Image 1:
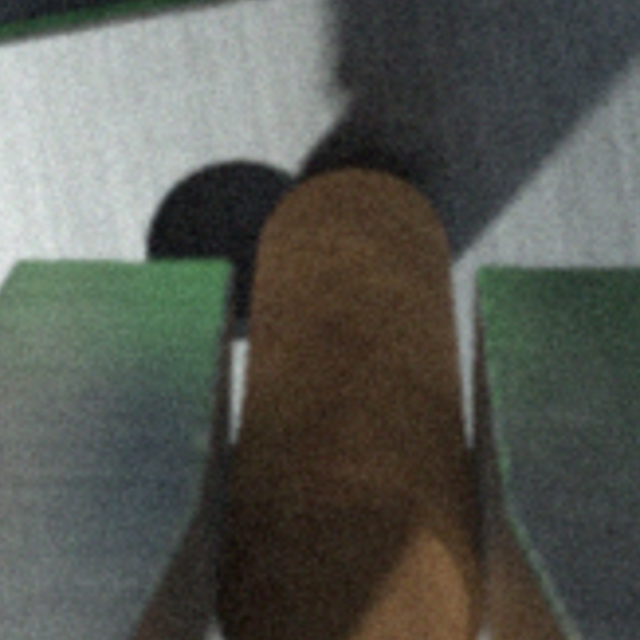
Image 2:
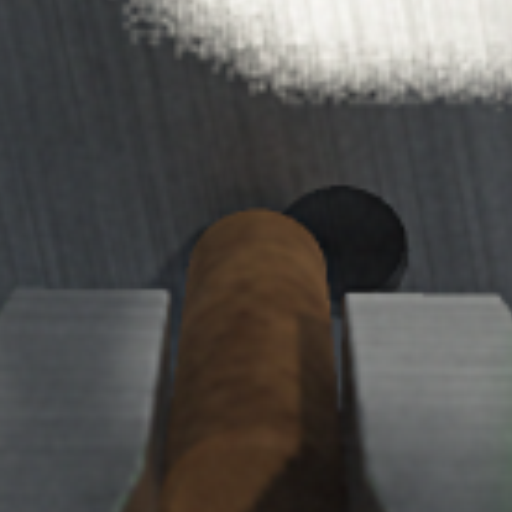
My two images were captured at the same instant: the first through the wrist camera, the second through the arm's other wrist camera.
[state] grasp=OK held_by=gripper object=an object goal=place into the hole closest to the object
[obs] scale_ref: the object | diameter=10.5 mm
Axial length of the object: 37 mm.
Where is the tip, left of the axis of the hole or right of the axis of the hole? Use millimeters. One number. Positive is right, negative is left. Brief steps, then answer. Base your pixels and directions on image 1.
Tip at (354, 256), hole at (241, 251)
Gap along the axis ≈ 2.6 mm
Pushed straight in, it lands at (354, 239)
Its miss has a component of 112.3 px right
Scale that way ≈ 17.85 px/mm
Offset = 112.3 / 17.85 = 6.3 mm
So: 6.3
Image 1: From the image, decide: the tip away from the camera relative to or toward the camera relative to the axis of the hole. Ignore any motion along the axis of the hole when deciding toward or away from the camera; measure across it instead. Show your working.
Image 1: tip at (354, 256), hole at (241, 251)
Image 2: tip at (257, 272), hole at (339, 252)
Let g be the gap along the axis, d the offset away from image 1's camera, and s the offset to the right in image 1
s ≈ 6.3 mm
In image 1 it looks -0.6 mm out along the axis: 0.37 g + 0.93 d - 0.06 s = -0.6
In image 2 it looks 0.8 mm out along the axis: 0.35 g - 0.92 d - 0.2 s = 0.8
Solving: g = 2.6 mm, d = -1.3 mm
So: Toward
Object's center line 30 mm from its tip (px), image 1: (351, 525)
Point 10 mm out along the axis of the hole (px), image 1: (230, 323)
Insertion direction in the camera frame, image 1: [0.01, -0.17, 0.99]
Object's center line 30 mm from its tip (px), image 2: (254, 462)
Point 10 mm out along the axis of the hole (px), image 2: (345, 301)
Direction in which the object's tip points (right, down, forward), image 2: [0.01, -0.17, 0.99]
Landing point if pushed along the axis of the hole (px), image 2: (257, 260)
